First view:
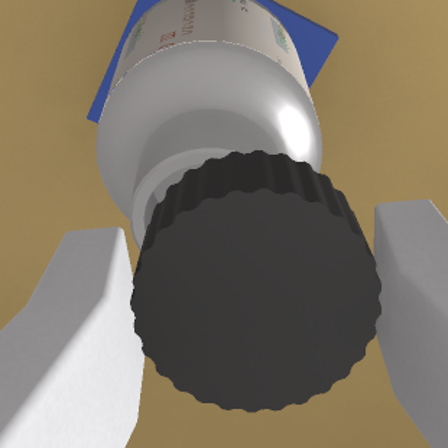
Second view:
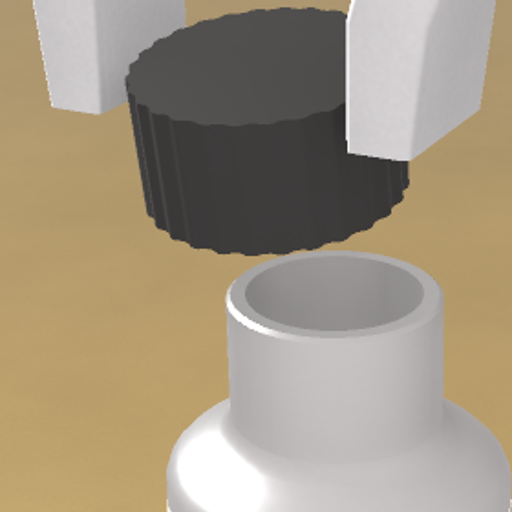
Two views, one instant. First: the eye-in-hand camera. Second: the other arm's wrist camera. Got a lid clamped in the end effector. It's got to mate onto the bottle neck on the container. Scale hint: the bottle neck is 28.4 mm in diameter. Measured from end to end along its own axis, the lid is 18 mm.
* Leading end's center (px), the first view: (253, 254)
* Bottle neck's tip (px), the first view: (210, 222)
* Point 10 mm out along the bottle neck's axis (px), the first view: (210, 254)
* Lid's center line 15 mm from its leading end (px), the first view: (256, 299)
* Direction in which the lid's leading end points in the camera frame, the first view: [-0.06, -0.37, 0.93]
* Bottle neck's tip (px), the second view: (334, 291)
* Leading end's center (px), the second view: (276, 185)
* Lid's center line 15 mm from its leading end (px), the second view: (263, 80)
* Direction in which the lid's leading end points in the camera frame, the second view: [0.13, 0.88, 0.46]
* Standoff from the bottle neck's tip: 14.5 mm
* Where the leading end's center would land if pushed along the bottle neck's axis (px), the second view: (279, 288)
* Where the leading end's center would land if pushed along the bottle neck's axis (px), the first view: (249, 207)
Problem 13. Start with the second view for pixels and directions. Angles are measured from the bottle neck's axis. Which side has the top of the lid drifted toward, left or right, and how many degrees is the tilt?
Left, 4°
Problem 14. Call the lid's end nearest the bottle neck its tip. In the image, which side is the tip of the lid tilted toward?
Right
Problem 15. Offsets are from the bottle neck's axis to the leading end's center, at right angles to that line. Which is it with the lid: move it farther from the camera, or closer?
Move it closer to the camera, 1.3 mm.
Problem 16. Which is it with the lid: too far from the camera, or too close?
Too far from the camera, 1.3 mm.
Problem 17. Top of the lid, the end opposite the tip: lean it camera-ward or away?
Away
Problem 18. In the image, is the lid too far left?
Yes
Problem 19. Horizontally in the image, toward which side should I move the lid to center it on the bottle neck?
The right.
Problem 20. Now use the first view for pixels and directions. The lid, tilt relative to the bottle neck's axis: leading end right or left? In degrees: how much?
Right, 1°
